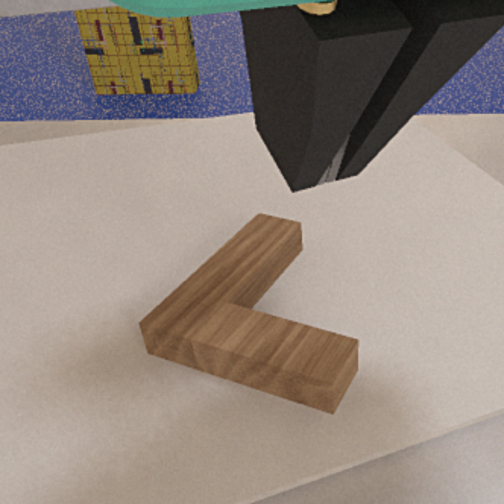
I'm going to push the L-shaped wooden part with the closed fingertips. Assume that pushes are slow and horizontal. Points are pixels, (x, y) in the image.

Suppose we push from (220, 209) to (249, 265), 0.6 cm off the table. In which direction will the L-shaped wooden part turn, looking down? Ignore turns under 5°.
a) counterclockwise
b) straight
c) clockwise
c
